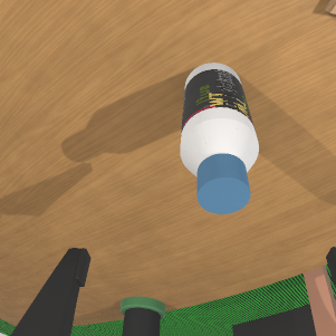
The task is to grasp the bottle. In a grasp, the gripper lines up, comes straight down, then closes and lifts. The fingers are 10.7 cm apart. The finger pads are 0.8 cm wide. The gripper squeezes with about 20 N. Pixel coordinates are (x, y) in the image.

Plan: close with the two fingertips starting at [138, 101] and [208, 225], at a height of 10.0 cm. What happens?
The fingers miss it, and close on air.
